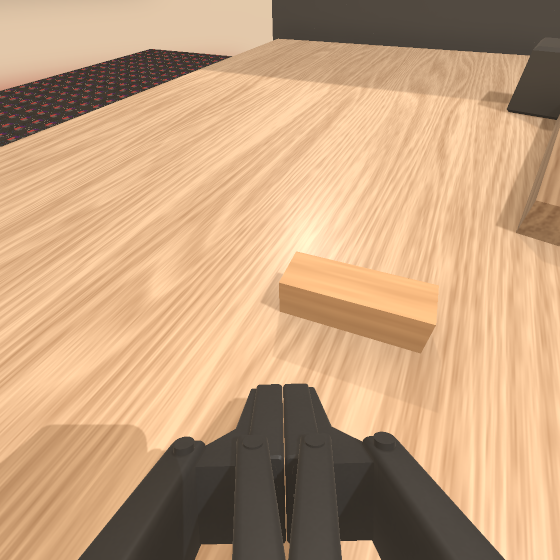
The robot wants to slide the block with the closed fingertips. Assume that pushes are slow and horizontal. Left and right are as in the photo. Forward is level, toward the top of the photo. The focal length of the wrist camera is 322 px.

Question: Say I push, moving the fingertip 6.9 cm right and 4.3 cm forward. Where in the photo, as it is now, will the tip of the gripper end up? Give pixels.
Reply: (450, 308)

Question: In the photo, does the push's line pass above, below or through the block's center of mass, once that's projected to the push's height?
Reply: Below it

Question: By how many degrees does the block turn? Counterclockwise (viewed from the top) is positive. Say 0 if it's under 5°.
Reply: 23

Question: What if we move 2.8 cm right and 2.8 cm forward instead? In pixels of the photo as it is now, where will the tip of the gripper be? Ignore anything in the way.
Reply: (356, 341)

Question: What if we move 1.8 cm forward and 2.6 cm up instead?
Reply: (282, 321)
